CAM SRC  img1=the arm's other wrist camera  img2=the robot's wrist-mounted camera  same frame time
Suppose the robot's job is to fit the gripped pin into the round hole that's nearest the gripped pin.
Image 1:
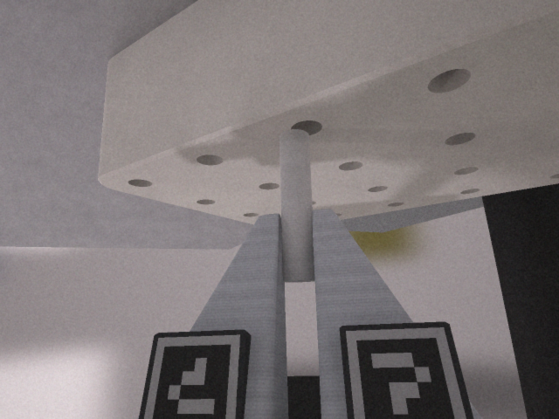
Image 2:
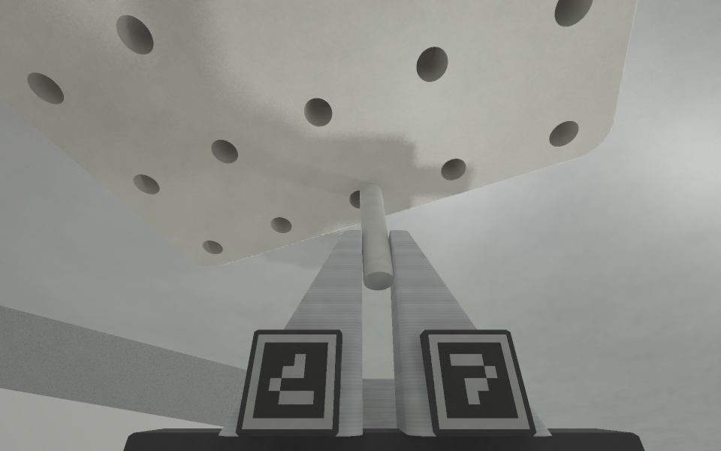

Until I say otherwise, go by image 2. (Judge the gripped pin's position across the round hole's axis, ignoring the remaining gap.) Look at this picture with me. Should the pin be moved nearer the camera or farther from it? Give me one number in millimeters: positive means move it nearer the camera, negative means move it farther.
-2.8 mm

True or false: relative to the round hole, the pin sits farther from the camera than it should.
False

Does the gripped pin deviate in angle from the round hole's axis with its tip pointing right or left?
left

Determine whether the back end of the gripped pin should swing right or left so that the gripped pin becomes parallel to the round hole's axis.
left
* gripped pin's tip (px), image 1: (294, 136)
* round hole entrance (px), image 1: (306, 128)
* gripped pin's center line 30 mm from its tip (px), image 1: (298, 253)
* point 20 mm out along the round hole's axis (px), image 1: (312, 206)
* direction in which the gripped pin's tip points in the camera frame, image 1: [-0.02, -0.96, 0.27]
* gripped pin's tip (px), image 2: (370, 193)
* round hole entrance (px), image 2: (360, 199)
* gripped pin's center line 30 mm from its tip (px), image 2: (376, 261)
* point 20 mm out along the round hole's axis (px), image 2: (360, 240)
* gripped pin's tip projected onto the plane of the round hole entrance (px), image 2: (370, 192)
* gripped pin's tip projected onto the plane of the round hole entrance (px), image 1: (294, 135)

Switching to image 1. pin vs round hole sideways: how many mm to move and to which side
3.2 mm, right

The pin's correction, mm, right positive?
3.2 mm
